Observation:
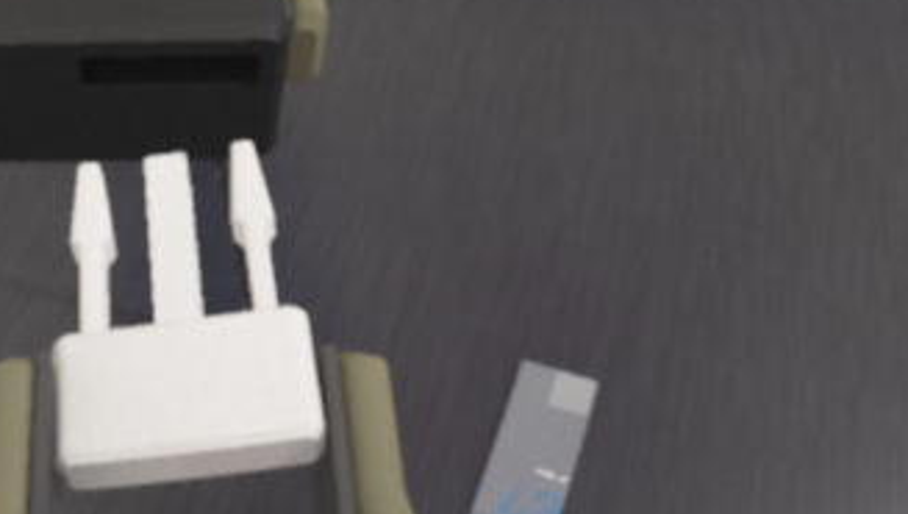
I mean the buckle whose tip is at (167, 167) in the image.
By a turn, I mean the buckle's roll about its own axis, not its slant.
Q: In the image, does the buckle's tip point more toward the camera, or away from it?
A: away
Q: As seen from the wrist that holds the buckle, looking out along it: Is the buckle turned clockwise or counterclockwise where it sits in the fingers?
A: counterclockwise
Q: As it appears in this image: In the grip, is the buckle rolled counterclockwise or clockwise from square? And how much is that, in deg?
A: 9° counterclockwise
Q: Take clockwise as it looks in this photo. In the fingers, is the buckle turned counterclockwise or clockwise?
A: counterclockwise
